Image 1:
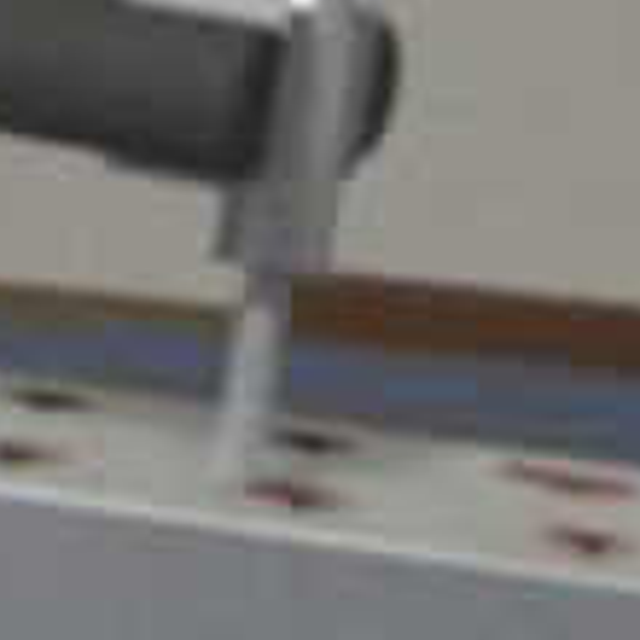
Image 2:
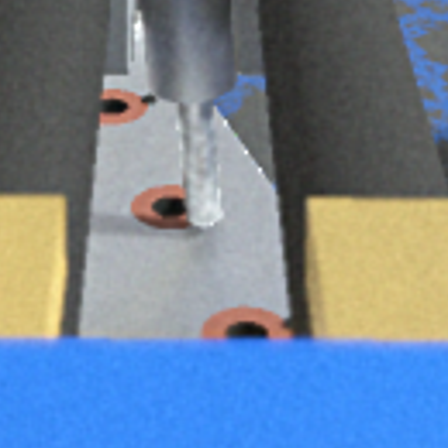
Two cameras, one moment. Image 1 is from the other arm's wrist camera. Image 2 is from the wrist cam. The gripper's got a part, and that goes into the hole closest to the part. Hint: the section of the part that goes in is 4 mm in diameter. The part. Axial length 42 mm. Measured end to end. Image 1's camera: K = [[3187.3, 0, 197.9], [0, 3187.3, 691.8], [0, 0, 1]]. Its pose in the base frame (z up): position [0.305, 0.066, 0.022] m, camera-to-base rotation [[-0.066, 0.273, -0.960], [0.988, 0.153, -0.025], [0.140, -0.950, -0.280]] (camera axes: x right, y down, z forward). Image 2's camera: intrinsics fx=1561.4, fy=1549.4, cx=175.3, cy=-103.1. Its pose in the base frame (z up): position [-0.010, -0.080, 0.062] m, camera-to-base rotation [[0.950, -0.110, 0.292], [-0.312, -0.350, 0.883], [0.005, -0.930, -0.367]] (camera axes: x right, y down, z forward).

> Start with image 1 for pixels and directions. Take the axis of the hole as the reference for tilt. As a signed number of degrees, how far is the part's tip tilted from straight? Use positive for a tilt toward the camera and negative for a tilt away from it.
+5°
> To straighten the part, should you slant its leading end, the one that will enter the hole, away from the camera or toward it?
away
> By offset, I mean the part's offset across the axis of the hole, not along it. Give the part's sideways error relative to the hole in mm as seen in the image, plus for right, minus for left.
-5.6 mm
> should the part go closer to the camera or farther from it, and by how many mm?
farther from the camera, 2.0 mm
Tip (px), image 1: (237, 476)
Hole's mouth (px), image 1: (300, 496)
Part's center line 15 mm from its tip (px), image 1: (264, 301)
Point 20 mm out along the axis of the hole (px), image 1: (335, 266)
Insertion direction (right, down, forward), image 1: [-0.14, 0.95, 0.28]
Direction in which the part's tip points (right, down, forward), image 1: [-0.15, 0.97, 0.20]
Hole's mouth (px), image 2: (171, 207)
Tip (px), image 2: (204, 219)
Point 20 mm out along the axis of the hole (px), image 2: (171, 52)
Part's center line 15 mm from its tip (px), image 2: (194, 104)
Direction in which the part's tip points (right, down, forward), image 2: [0.08, 0.92, 0.39]
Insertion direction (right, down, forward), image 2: [-0.01, 0.93, 0.37]
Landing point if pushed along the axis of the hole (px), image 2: (204, 229)
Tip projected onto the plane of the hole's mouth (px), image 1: (235, 491)
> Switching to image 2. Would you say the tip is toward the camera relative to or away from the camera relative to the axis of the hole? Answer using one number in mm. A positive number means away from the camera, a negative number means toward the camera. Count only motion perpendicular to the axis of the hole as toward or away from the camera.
-4.6
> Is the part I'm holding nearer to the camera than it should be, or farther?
It's nearer than it should be.
